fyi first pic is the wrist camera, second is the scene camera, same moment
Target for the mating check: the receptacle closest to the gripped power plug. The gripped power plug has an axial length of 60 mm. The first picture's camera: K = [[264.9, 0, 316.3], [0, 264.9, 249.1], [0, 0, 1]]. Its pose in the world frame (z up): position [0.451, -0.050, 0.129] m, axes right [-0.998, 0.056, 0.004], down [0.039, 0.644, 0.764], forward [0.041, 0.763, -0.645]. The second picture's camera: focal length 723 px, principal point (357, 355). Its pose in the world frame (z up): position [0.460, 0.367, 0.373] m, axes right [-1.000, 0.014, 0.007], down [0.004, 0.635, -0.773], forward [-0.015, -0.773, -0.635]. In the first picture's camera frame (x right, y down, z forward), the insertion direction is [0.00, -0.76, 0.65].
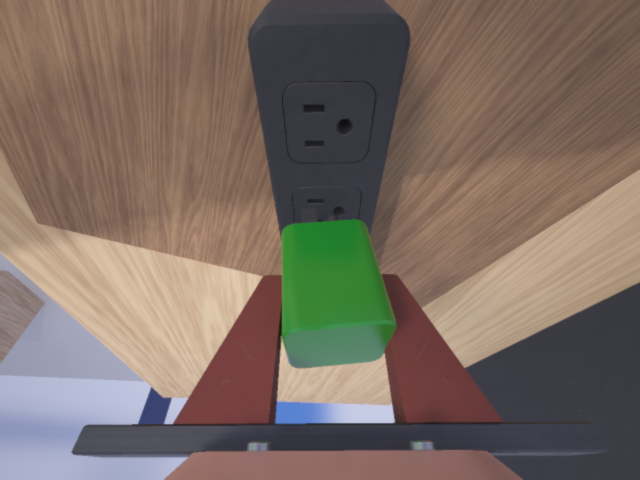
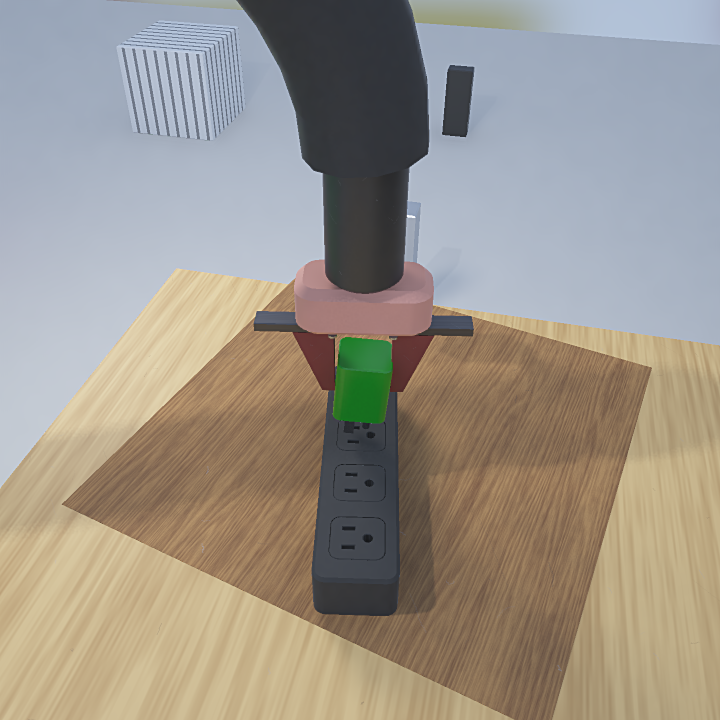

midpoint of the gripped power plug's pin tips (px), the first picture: (319, 219)
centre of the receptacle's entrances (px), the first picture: (326, 211)
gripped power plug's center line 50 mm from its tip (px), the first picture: (334, 319)
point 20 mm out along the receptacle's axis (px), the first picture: (327, 243)
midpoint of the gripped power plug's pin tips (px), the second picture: (356, 426)
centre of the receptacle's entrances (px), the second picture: (361, 434)
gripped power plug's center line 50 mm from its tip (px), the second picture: (364, 366)
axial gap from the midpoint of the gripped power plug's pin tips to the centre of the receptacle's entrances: 6 mm
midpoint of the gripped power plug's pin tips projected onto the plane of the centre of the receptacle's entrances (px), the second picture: (356, 433)
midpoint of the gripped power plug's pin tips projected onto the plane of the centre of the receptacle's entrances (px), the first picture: (319, 210)
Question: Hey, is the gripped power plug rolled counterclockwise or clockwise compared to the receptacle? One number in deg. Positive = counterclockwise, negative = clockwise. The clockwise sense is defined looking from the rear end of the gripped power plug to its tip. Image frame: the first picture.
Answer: 0
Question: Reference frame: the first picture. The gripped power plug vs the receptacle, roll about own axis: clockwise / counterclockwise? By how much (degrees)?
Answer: 0°
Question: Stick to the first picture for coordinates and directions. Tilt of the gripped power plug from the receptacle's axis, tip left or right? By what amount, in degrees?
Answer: left, 5°
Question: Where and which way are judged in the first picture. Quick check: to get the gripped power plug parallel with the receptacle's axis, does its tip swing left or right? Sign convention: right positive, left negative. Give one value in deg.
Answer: 5
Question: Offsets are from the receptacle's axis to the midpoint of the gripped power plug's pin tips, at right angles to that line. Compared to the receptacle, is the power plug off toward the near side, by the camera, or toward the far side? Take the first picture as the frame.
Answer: Toward the near side, 1 mm.
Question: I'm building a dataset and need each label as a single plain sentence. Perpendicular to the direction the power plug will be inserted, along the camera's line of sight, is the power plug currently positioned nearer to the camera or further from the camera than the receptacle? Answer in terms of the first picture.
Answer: It is positioned nearer to the camera.
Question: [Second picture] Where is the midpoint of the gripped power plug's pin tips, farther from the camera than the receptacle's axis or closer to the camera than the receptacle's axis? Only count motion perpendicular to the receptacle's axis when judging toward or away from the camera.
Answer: farther
